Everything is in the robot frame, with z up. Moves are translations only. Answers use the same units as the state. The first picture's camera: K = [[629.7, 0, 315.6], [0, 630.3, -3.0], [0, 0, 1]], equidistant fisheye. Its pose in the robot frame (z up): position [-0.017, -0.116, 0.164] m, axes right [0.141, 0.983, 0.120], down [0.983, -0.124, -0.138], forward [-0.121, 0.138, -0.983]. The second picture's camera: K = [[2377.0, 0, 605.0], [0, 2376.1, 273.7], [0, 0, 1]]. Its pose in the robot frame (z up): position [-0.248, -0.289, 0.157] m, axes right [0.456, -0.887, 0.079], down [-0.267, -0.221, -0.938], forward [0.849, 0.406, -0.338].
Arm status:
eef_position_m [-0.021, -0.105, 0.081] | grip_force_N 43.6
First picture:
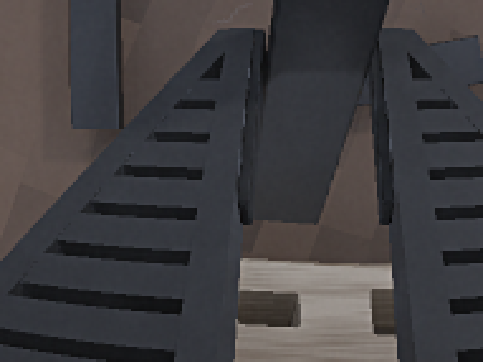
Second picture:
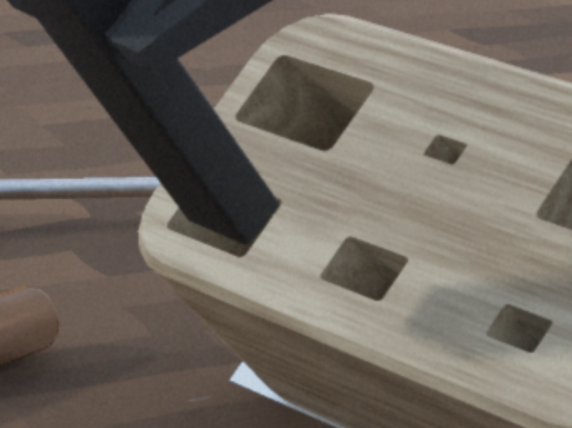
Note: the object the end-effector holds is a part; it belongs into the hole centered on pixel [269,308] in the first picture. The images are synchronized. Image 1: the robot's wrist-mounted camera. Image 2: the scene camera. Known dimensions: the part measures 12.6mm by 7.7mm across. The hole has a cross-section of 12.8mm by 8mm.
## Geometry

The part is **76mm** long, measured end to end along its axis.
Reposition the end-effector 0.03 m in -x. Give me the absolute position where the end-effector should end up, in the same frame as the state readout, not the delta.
[-0.051, -0.105, 0.081]
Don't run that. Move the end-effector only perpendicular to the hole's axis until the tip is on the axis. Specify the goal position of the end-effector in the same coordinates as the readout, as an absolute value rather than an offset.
[-0.015, -0.107, 0.087]
